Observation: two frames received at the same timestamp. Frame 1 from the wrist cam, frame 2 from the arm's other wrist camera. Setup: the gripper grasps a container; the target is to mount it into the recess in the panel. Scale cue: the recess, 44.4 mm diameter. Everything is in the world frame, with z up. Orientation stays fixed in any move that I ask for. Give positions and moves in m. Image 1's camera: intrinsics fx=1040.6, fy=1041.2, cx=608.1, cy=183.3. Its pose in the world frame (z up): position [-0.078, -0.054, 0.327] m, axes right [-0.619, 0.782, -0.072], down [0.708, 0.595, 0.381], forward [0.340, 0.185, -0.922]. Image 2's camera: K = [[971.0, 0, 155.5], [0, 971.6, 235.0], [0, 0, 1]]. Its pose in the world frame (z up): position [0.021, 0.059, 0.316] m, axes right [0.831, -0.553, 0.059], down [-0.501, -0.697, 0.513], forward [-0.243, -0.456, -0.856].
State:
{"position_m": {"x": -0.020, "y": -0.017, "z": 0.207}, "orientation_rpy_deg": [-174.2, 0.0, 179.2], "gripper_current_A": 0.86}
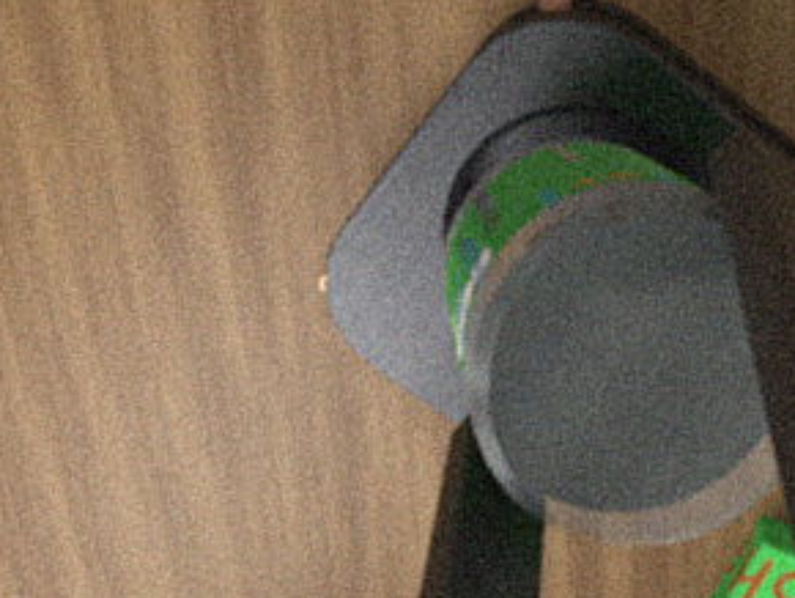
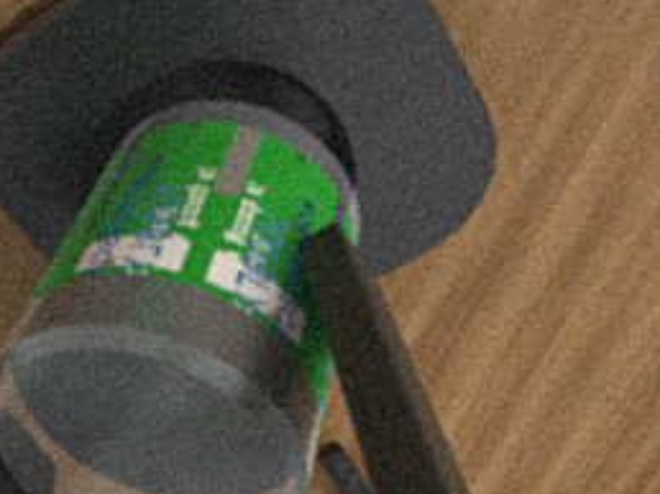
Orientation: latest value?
[-174.2, 0.0, 179.2]

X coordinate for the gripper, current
-0.020

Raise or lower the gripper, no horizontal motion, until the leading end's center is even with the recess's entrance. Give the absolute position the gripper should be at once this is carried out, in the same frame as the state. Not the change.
{"x": -0.020, "y": -0.017, "z": 0.200}
